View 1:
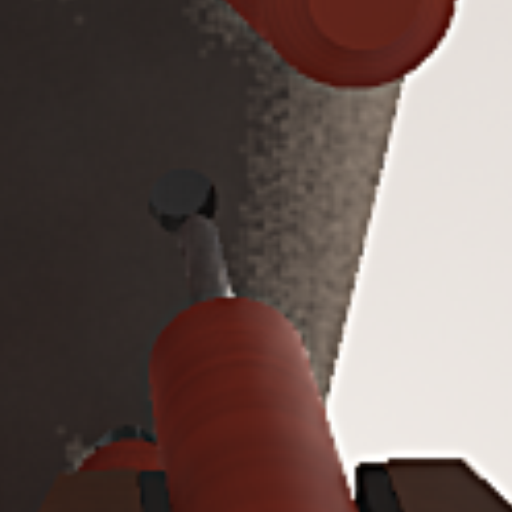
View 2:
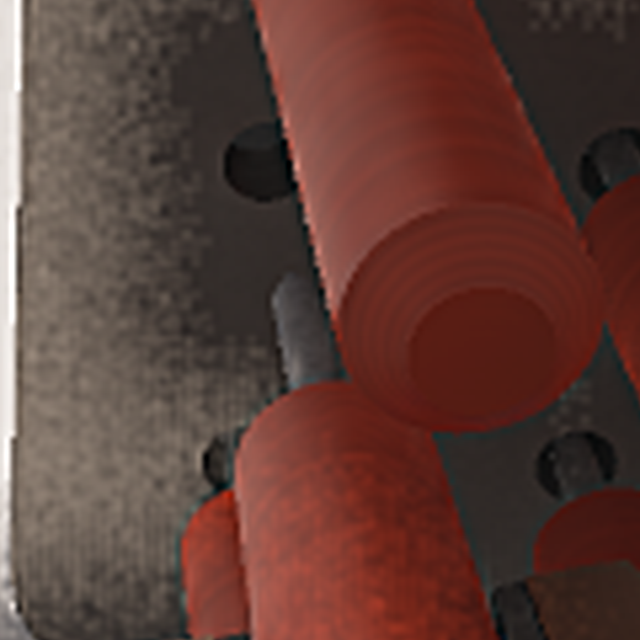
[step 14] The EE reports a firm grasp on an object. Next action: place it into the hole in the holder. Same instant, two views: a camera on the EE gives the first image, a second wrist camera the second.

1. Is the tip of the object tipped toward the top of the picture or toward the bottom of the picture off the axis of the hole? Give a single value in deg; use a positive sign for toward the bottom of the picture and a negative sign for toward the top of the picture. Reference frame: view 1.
-9.0

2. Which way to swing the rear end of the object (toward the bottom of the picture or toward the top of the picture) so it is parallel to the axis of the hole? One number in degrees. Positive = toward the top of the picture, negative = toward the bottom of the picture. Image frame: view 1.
9.0

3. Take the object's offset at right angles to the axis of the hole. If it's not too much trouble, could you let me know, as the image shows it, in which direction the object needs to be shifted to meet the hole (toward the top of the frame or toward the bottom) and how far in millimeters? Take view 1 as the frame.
Toward the bottom of the frame, 1.3 mm

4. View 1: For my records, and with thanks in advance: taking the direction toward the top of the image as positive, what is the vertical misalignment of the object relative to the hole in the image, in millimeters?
+1.3 mm

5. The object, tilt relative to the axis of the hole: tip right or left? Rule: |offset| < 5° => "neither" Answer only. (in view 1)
neither

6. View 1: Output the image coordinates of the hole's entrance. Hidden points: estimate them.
[183, 201]

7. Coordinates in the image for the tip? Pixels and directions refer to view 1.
[193, 214]

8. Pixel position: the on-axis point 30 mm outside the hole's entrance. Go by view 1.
[216, 301]

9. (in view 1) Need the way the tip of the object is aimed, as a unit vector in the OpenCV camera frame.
[0.02, -0.32, 0.95]

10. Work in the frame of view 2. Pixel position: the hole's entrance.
[267, 162]

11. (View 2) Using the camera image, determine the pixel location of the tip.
[291, 275]

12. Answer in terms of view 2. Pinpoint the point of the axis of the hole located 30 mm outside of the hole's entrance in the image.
[334, 457]

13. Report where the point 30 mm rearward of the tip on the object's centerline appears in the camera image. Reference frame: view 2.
[349, 531]

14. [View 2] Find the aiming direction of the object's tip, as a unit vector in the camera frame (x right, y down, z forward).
[0.02, -0.32, 0.95]

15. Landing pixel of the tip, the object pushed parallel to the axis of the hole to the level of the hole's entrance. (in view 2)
[270, 182]

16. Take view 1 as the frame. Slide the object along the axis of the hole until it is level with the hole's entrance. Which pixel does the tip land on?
[183, 184]

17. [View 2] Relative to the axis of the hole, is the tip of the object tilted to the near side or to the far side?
far side

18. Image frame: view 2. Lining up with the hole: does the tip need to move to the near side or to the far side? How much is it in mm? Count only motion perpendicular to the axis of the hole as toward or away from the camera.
near side, 1.3 mm

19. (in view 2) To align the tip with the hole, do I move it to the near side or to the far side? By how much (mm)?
near side, 1.3 mm
